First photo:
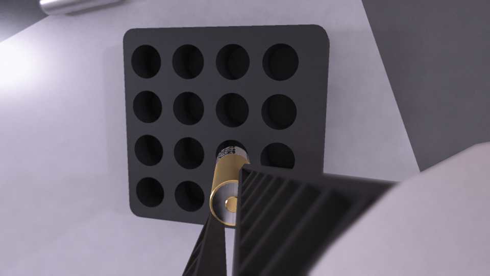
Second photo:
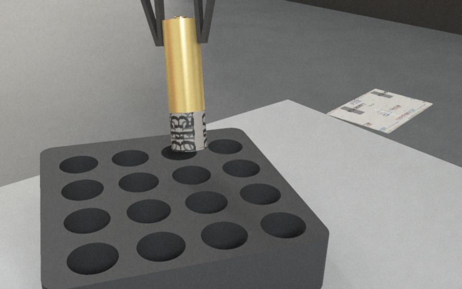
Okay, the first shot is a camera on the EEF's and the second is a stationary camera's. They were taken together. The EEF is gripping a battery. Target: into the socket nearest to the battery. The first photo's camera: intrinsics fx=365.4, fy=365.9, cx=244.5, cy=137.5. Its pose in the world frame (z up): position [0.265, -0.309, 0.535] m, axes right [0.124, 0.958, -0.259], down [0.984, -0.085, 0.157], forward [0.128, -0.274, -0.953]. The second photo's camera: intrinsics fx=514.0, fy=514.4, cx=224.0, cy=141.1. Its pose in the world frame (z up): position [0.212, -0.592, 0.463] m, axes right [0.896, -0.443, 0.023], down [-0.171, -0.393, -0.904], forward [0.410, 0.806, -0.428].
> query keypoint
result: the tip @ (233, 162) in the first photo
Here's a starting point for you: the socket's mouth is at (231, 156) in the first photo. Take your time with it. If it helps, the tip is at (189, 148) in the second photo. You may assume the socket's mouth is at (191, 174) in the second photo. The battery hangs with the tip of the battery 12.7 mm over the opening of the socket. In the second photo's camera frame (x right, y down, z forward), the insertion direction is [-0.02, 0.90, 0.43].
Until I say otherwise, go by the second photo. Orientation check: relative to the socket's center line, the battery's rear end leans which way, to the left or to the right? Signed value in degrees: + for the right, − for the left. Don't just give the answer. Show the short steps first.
Tip at (189, 148)
50 mm back along its center line: (182, 50)
If it were straight, that would be at (189, 53)
The difference has a component of 6.6 px to the left
At about 2.07 px/mm, that's 6.6 / 2.07 = 3.2 mm
Its rear end leans asin(3.2 / 50) = 4° that way, so its tip points to the right
=> -4

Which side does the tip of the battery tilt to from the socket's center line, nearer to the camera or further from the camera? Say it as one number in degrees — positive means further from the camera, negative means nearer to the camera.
-17

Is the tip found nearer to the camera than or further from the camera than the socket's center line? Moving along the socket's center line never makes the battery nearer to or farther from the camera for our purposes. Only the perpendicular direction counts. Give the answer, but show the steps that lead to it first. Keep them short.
The second photo: tip at (189, 148), socket at (191, 174)
The first photo: tip at (233, 162), socket at (231, 156)
Let g be the gap along the axis, d the offset away from the second photo's camera, and s the offset to the right in the second photo
s ≈ -0.9 mm
In the second photo it looks 13.3 mm out along the axis: 0.87 g + 0.49 d = 13.3
In the first photo it looks 3.0 mm across the axis (down is positive): 0.79 d + 0.62 s = 3.0
Solving: g = 12.8 mm, d = 4.5 mm
=> further

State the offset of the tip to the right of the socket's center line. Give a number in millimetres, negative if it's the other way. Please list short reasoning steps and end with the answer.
Tip at (189, 148), socket at (191, 174)
Gap along the axis ≈ 12.7 mm
Pushed straight in, it lands at (189, 170)
Its miss has a component of 1.8 px to the left
Scale that way ≈ 1.93 px/mm
Offset = 1.8 / 1.93 = 0.9 mm
=> -0.9
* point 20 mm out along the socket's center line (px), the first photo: (220, 164)
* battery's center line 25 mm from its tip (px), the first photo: (233, 174)
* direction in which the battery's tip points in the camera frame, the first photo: [-0.04, -0.18, 0.98]
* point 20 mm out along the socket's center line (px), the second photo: (191, 139)
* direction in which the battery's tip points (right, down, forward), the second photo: [0.06, 0.99, 0.15]
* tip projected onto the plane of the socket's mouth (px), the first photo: (239, 157)
